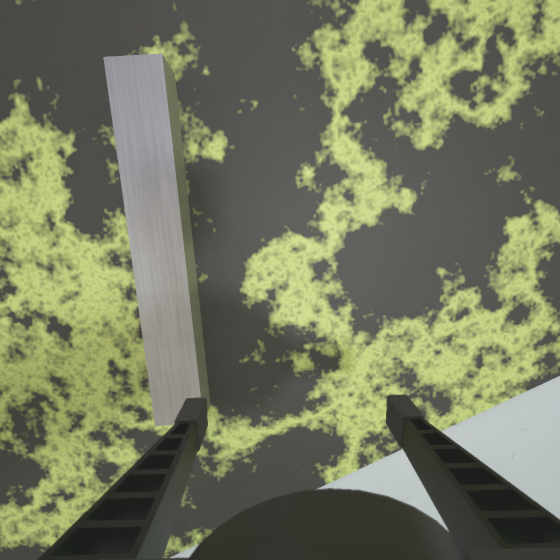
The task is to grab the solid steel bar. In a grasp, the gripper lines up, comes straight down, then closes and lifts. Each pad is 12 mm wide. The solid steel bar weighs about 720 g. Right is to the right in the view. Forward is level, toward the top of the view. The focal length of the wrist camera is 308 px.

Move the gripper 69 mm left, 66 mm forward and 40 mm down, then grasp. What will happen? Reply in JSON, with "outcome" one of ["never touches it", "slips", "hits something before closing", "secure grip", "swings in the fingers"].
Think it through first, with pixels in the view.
Open fingertips: (89, 256) and (239, 255)
Their height above the table: 9 mm
Way in: clear.
The fingers overlap it by 10 mm from their tips.
Width at the pads: 27 mm
Once gripped, the pads press on it head-on.
Weight: about 720 g
Center of mass: (164, 255), 1 mm horizontally from the middle of where it's gripped
The pads can hold that.
Answer: {"outcome": "secure grip"}
